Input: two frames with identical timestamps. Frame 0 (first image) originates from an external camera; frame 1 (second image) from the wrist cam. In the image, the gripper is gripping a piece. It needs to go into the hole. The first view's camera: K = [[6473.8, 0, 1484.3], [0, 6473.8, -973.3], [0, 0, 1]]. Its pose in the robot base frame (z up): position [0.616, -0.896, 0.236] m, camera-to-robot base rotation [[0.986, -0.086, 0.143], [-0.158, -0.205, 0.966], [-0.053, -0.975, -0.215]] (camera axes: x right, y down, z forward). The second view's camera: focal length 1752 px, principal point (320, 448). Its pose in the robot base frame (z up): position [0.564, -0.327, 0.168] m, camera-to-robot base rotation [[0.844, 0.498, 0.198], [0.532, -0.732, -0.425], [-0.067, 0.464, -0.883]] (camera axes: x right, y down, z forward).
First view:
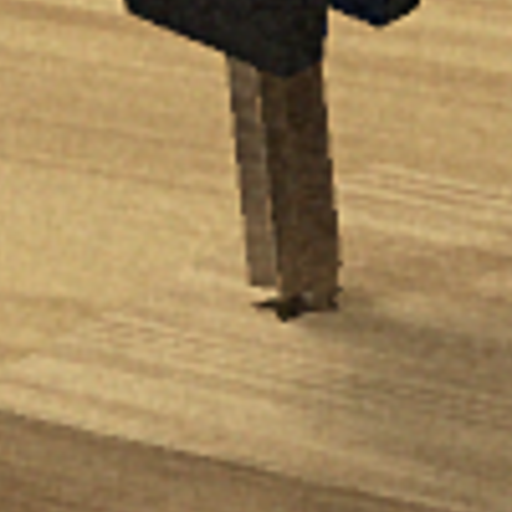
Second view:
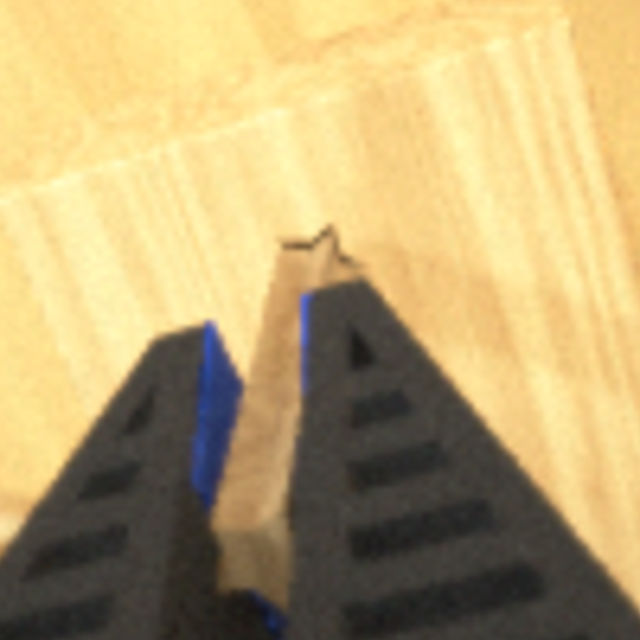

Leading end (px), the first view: (299, 281)
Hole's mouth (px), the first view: (301, 301)
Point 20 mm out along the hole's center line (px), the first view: (278, 75)
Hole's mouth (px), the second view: (318, 266)
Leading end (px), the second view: (316, 274)
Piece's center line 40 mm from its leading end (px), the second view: (277, 493)
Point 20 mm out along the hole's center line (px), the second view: (301, 359)
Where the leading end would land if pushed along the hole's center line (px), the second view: (318, 266)
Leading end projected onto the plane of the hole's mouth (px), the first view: (301, 302)

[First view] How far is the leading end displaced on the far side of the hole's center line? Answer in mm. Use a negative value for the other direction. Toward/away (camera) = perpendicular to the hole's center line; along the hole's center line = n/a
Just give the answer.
0.0

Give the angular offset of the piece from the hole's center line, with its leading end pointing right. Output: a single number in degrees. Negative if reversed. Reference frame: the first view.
0

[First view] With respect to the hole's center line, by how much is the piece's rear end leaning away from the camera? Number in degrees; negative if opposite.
0

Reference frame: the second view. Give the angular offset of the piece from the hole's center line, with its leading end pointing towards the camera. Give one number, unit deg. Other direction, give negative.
0
